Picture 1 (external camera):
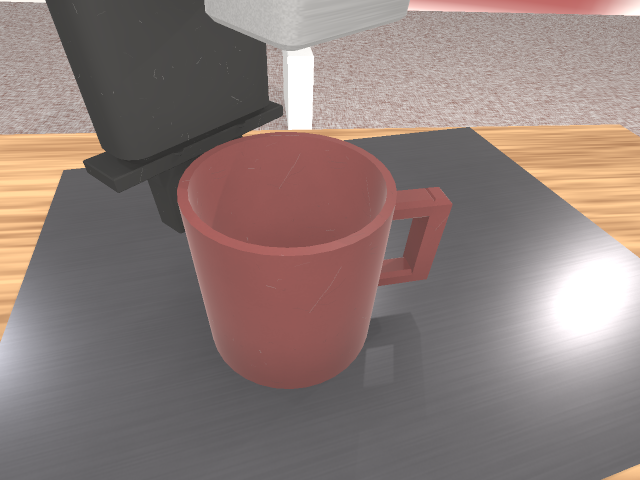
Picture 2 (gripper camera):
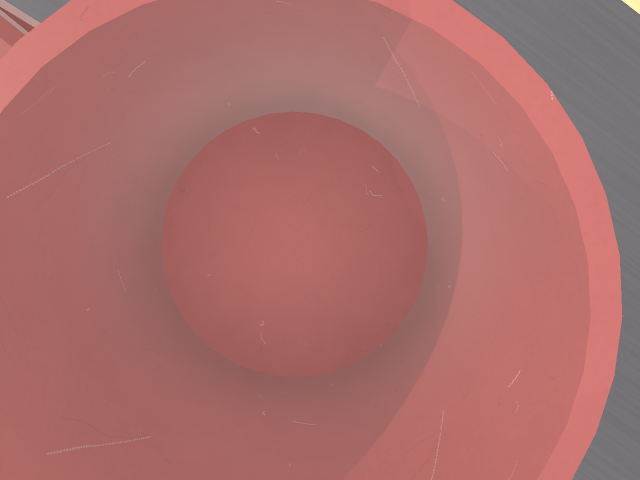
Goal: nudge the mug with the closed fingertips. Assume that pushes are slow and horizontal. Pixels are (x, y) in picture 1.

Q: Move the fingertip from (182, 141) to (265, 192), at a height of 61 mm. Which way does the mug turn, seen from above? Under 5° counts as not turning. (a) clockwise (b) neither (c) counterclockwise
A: b
